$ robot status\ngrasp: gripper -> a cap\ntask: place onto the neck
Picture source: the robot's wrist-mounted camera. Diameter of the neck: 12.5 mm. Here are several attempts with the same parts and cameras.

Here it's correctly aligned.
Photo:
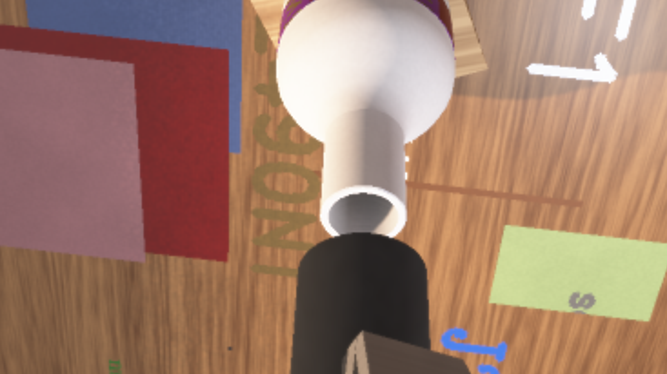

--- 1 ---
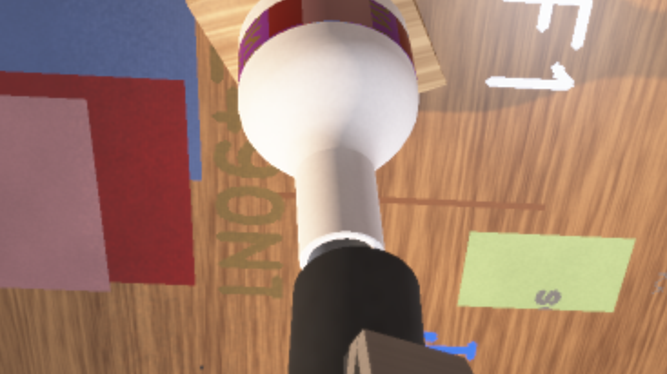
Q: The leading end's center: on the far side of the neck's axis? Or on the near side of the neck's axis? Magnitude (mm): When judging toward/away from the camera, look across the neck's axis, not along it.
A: Near side, 0.8 mm
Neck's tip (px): [342, 260]
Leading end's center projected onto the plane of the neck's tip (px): [352, 256]

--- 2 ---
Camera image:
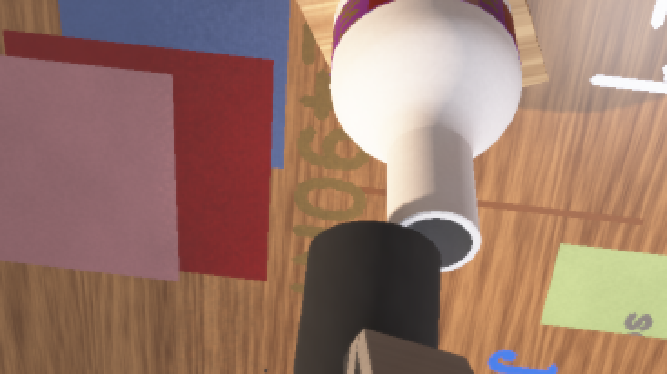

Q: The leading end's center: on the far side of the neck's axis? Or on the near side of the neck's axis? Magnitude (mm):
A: 0.0 mm
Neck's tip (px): [434, 244]
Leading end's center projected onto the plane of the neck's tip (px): [374, 245]

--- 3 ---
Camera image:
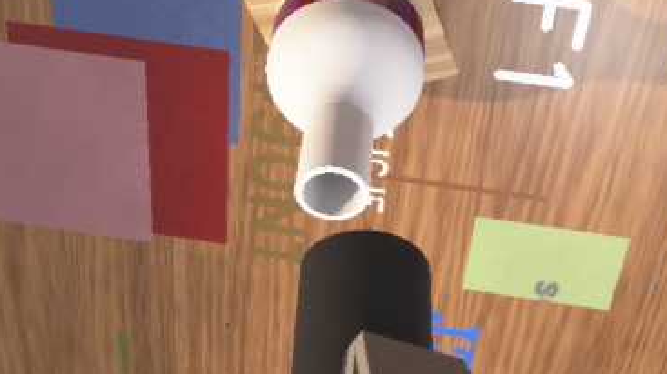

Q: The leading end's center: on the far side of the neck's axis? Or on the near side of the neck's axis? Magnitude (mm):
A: Near side, 14.0 mm
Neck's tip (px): [332, 194]
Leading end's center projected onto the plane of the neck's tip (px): [374, 134]

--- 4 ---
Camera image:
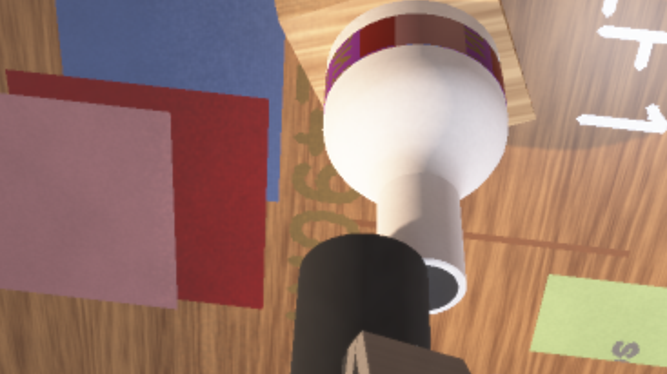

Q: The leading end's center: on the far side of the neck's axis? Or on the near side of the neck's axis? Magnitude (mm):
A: Near side, 3.4 mm
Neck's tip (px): [421, 288]
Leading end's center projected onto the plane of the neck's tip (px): [363, 273]

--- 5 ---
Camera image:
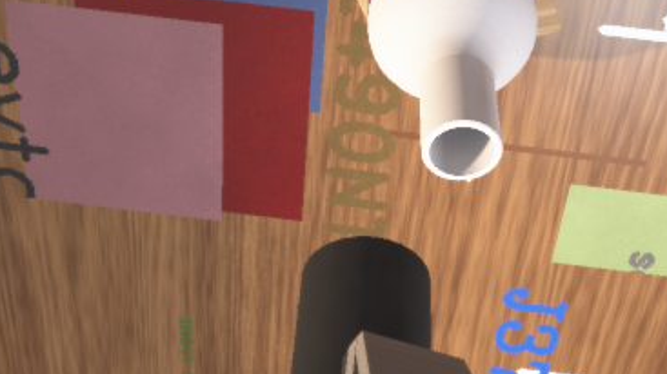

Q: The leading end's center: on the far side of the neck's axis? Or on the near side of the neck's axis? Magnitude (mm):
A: Far side, 0.9 mm
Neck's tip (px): [461, 152]
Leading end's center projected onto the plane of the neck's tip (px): [369, 158]

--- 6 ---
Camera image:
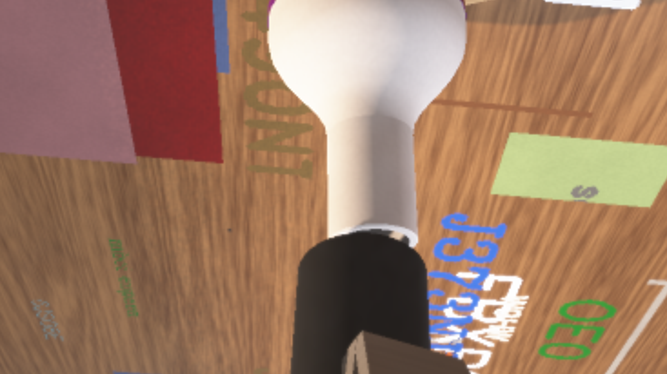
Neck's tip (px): [373, 242]
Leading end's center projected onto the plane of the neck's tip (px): [361, 243]

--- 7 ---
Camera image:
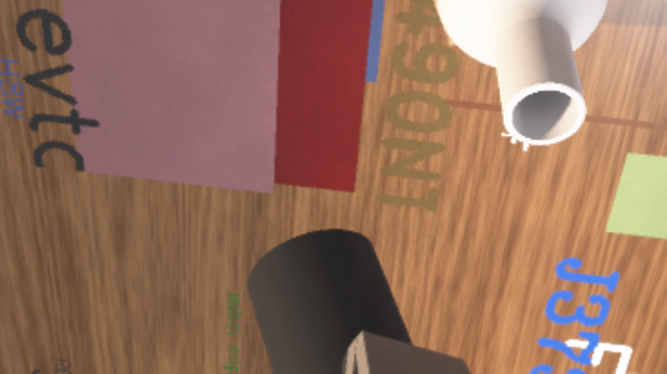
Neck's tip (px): [544, 115]
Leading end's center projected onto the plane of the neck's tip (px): [320, 124]
